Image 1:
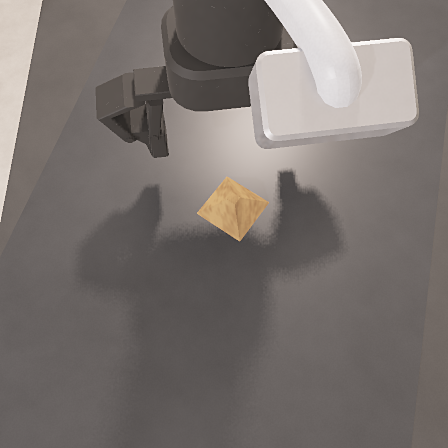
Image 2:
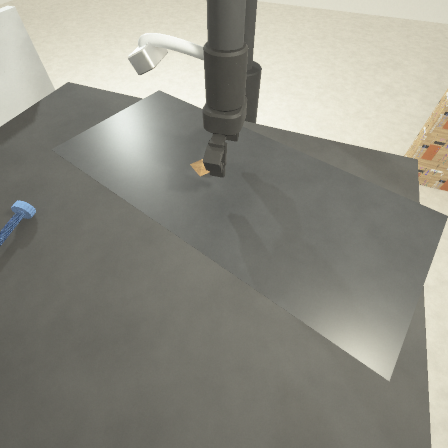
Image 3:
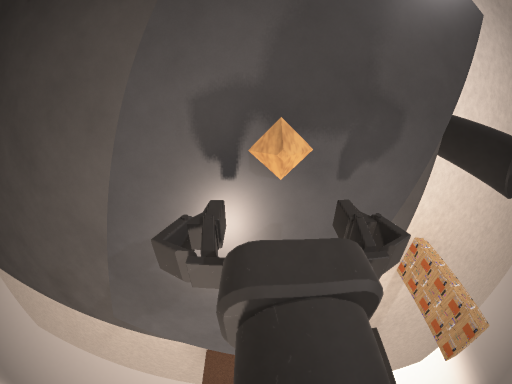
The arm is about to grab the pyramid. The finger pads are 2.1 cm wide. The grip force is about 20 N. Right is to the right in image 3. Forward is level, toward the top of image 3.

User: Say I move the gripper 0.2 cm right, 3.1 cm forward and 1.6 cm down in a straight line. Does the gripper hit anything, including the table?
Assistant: No.
